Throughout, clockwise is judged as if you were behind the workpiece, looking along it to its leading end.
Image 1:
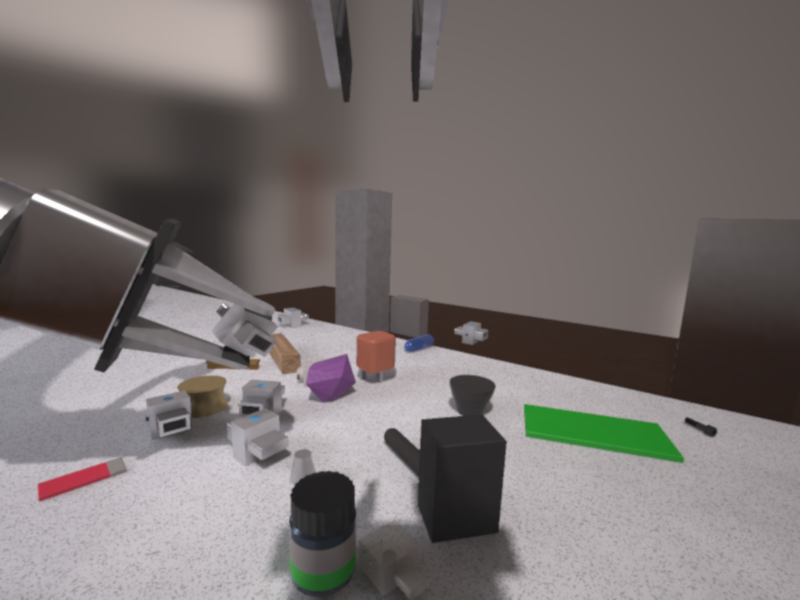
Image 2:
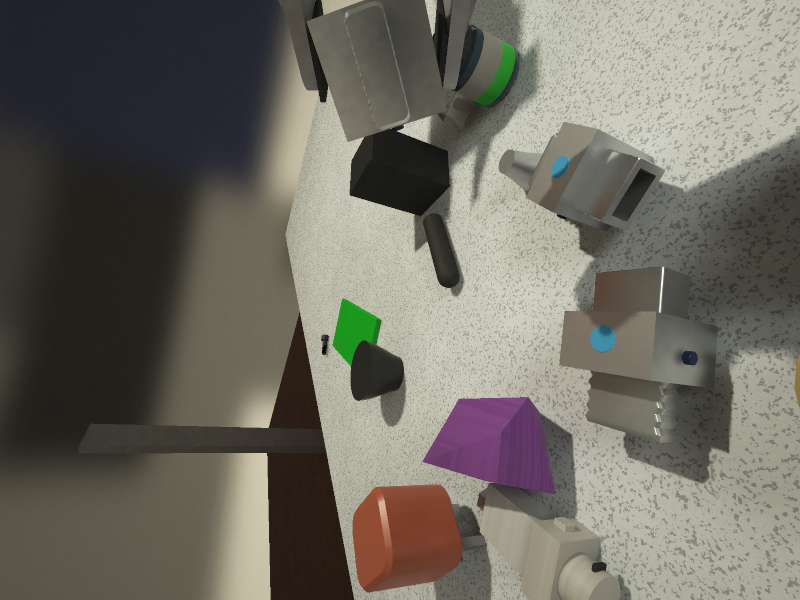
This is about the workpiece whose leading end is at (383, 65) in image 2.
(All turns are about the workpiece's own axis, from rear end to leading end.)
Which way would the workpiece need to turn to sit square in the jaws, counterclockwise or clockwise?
clockwise
